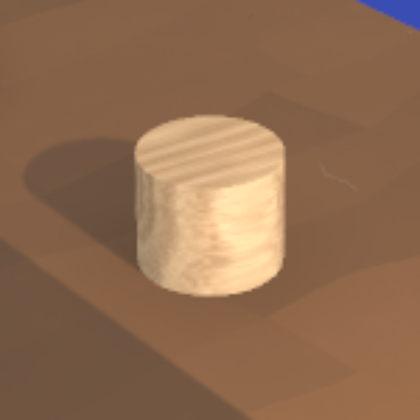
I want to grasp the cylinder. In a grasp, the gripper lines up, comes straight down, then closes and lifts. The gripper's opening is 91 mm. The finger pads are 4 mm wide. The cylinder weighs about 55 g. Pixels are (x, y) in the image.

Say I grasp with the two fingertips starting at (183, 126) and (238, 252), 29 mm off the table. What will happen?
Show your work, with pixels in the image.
Way in: clear.
The fingers overlap it by 14 mm from their tips.
Width at the pads: 51 mm
Once gripped, the pads press on it head-on.
Weight: about 55 g
Center of mass: (210, 204), 0 mm horizontally from the middle of where it's gripped
The pads can hold that.
Answer: It's held firmly, and lifts cleanly.
